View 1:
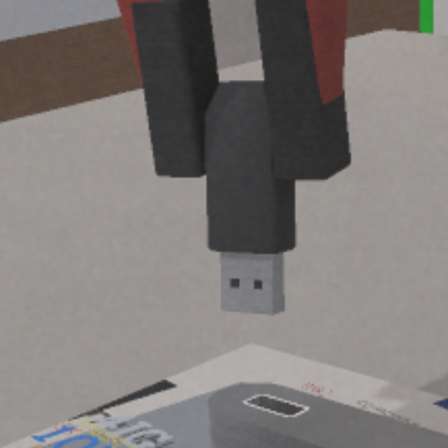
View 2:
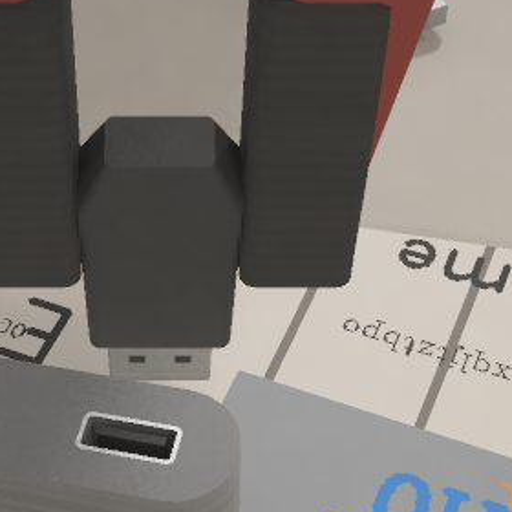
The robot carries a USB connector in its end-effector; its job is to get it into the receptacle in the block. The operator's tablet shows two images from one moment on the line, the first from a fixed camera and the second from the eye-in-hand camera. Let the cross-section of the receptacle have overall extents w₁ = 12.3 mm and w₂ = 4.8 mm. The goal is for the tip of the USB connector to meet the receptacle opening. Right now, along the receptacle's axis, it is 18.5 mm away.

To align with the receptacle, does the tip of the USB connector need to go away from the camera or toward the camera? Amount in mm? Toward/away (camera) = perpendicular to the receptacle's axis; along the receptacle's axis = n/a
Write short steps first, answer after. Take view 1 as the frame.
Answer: View 1: tip at x=252, y=311, receptacle at x=275, y=405
View 2: tip at x=159, y=364, receptacle at x=128, y=437
Let g be the gap along the axis, d the offset away from view 1's camera, and s the offset to the right in view 1
s ≈ -3.4 mm
In view 1 it looks 18.7 mm out along the axis: 0.92 g + 0.38 d = 18.7
In view 2 it looks 8.3 mm out along the axis: 0.56 g - 0.75 d - 0.34 s = 8.3
Solving: g = 18.5 mm, d = 4.3 mm
Final answer: toward, 4.3 mm

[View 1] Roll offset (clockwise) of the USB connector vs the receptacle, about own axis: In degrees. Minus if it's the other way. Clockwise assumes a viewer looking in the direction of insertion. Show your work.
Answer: Across its tip, its midline runs from x=226, y=309 to x=279, y=313
Matched to the receptacle, that would run from x=231, y=308 to x=275, y=314
So it's rolled about 14° counterclockwise
Final answer: -14

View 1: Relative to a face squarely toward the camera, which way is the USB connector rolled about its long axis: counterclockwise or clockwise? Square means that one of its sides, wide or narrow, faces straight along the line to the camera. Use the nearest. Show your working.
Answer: Across its tip, its midline runs from x=226, y=309 to x=279, y=313
Square to the camera, that would run from x=222, y=311 to x=283, y=310
So it's rolled about 31° clockwise
Final answer: clockwise

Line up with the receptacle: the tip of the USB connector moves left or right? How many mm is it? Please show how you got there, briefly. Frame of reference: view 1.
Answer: Tip at x=252, y=311, receptacle at x=275, y=405
Gap along the axis ≈ 18.5 mm
Pushed straight in, it lands at x=258, y=398
Its miss has a component of 16.9 px left
Scale that way ≈ 5.03 px/mm
Offset = 16.9 / 5.03 = 3.4 mm
Final answer: right, 3.4 mm

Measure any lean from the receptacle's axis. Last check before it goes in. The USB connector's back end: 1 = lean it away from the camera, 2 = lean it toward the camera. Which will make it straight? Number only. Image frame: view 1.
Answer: 2

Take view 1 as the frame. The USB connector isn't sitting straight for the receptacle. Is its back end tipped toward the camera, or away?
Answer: Away
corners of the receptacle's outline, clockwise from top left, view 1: x=244, y=402, x=261, y=395, x=307, y=408, x=290, y=416
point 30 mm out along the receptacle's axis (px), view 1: x=267, y=260
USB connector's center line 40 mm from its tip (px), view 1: x=249, y=103
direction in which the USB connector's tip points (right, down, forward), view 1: [0.02, 0.98, 0.21]
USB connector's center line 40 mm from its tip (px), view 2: x=159, y=168
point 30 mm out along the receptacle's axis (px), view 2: x=110, y=291
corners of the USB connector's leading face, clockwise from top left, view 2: x=110, y=347, x=209, y=347, x=209, y=381, x=109, y=381
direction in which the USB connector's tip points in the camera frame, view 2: [0.00, 0.46, 0.89]
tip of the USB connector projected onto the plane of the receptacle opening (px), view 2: x=166, y=448
